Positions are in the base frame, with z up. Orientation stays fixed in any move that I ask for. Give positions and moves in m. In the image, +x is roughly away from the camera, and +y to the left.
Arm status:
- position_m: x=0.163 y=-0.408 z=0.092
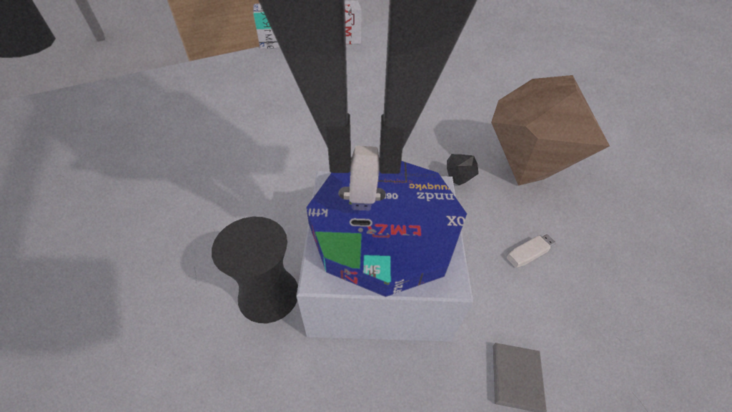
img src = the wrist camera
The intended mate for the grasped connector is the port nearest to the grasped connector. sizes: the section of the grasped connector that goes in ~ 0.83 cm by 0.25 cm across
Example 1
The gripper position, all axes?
x=0.163 y=-0.408 z=0.092

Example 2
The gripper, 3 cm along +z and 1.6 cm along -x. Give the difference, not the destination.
x=-0.016 y=0.000 z=0.030
